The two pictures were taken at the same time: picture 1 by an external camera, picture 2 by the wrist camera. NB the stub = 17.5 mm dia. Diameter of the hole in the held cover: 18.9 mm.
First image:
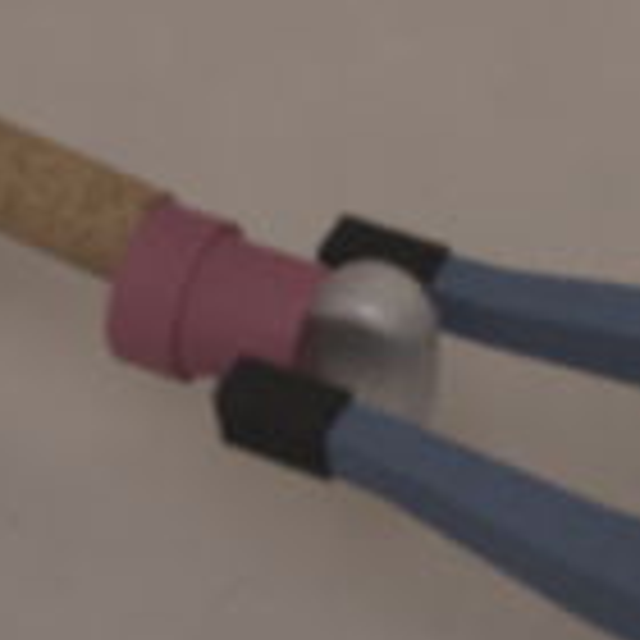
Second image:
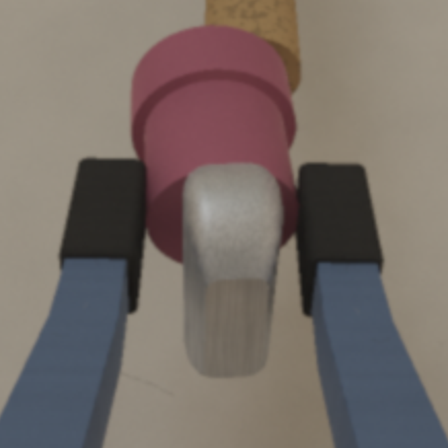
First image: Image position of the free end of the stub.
x=150, y=242
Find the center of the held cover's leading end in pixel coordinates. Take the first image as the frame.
x=143, y=281
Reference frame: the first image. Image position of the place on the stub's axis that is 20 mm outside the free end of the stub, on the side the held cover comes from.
x=256, y=289
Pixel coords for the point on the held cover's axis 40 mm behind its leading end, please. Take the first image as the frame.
x=370, y=357
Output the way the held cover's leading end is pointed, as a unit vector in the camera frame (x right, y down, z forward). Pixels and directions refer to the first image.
[-0.91, -0.32, 0.27]
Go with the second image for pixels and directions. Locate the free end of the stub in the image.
x=252, y=75
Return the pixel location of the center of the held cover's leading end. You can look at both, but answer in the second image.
x=209, y=87
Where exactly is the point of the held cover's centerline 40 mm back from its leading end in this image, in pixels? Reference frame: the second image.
x=228, y=271
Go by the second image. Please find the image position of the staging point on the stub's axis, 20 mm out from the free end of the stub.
x=254, y=158
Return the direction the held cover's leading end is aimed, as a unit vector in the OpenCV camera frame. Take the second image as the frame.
[-0.09, -0.66, 0.75]
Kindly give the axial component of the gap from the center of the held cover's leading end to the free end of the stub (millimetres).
3.2 mm
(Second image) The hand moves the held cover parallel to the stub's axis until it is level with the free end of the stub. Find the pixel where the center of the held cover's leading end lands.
x=209, y=75
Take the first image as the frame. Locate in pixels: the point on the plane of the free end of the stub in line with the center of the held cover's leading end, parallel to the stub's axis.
x=127, y=273
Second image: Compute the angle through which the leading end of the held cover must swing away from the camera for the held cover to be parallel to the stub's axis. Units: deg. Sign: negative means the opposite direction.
-2
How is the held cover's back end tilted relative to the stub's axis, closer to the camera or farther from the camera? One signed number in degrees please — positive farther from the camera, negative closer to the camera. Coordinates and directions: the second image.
-2
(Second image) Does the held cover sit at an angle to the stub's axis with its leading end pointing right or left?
left
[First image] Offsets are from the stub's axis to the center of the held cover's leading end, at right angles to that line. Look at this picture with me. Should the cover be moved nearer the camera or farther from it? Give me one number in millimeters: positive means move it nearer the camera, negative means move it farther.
-4.1 mm
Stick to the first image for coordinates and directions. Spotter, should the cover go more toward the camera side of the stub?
No
